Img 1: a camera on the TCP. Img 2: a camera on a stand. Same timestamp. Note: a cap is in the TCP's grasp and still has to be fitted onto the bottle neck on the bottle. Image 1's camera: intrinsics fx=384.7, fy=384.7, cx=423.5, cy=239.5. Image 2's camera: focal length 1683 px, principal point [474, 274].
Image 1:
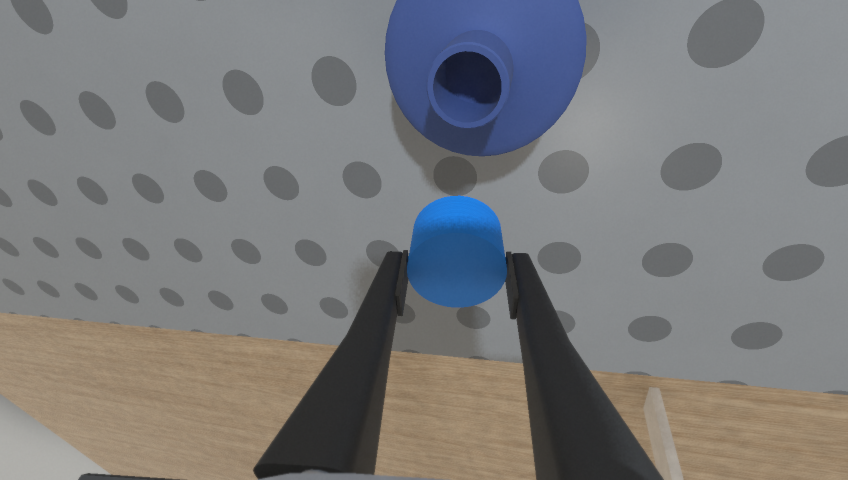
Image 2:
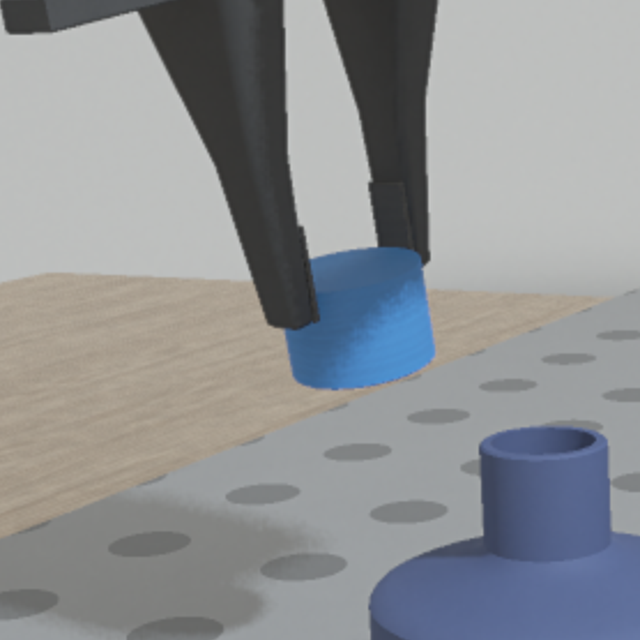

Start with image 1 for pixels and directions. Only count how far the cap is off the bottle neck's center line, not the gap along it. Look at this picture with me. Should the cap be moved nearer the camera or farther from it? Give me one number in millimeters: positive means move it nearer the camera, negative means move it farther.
+40.8 mm
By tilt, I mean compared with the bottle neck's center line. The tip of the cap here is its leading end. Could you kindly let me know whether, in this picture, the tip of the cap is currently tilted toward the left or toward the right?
The tip is tilted toward the left.
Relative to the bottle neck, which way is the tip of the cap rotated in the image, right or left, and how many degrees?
Left, 9 degrees
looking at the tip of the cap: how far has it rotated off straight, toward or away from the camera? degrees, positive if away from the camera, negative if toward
+3°
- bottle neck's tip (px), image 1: [466, 88]
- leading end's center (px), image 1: [456, 233]
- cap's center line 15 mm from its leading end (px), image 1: [456, 263]
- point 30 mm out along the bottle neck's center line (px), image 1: [446, 128]
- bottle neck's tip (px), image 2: [543, 440]
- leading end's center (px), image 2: [364, 363]
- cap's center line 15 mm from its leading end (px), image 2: [351, 290]
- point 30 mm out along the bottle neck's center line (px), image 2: [536, 277]
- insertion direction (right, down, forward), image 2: [0.05, 0.99, 0.15]
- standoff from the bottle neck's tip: 10.5 mm
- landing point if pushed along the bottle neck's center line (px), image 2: [367, 416]
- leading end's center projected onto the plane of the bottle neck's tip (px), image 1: [461, 215]
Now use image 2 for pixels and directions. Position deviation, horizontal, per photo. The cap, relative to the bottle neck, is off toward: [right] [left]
Left
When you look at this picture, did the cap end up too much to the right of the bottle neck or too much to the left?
left
